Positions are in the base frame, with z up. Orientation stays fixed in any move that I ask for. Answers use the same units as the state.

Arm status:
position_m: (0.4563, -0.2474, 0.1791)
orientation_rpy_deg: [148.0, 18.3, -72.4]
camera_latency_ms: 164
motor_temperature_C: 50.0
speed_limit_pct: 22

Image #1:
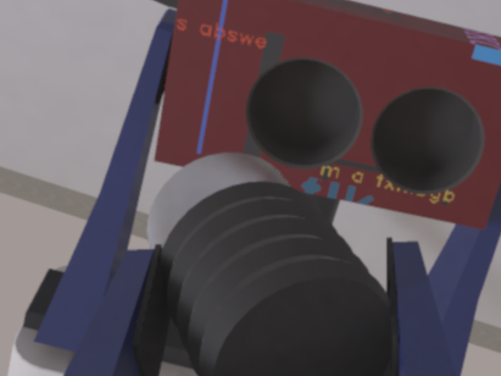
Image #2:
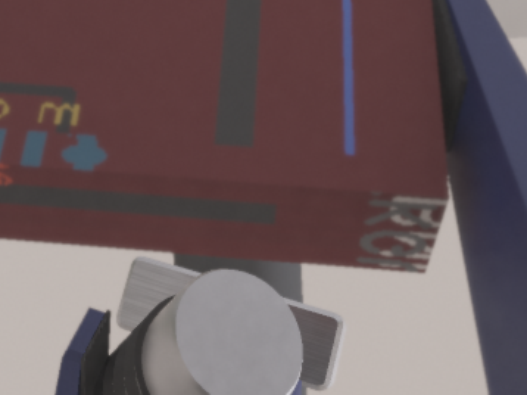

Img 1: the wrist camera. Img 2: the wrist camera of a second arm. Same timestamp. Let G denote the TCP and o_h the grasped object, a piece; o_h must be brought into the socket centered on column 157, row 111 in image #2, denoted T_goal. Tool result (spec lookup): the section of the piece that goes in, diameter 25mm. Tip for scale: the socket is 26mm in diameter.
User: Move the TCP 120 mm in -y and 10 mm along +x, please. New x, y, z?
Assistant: (0.4663, -0.3674, 0.1791)
